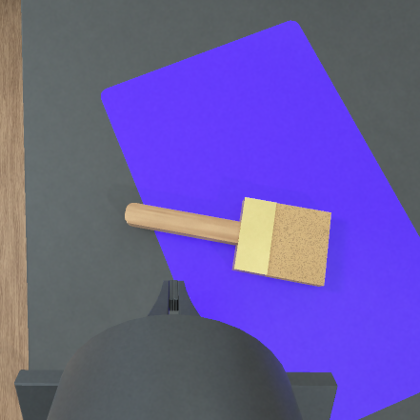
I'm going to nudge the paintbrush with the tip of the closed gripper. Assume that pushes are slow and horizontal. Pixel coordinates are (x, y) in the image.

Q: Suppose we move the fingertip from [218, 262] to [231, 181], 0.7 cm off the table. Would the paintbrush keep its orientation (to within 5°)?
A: No
